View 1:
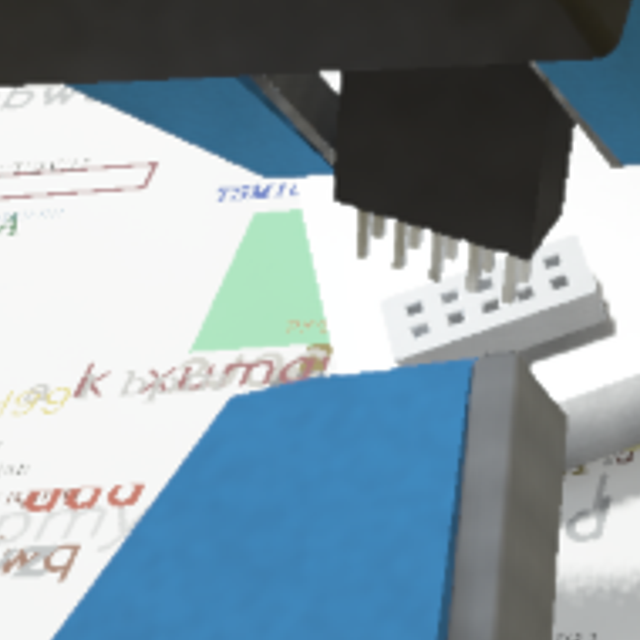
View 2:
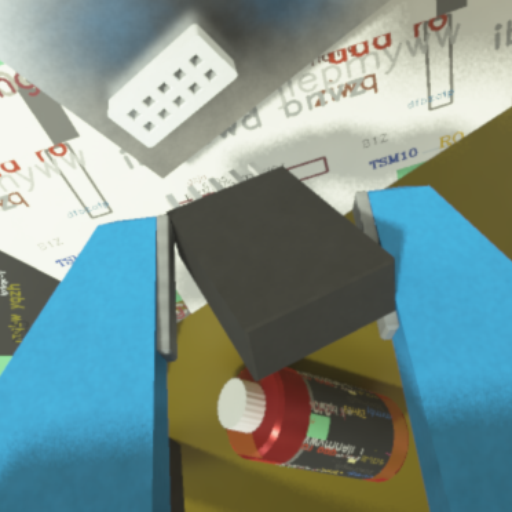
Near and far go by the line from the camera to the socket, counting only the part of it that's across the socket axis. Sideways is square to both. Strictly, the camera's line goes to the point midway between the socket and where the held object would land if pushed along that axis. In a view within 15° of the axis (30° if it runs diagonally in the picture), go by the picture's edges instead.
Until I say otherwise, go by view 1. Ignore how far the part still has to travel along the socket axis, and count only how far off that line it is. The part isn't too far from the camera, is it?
No, it isn't.

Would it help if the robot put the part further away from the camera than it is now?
Yes

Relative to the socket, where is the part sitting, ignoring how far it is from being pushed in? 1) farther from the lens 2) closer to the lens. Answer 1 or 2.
2

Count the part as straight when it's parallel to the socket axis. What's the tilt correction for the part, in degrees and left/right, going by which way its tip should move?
20.8° right

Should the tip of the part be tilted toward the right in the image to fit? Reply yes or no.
yes

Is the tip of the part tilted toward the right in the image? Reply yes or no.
no

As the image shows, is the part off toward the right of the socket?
No

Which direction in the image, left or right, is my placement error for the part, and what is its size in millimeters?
Left, 2.9 mm

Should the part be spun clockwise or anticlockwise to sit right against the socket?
anticlockwise

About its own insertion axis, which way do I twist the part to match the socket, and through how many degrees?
Counterclockwise, through 33.3 degrees.
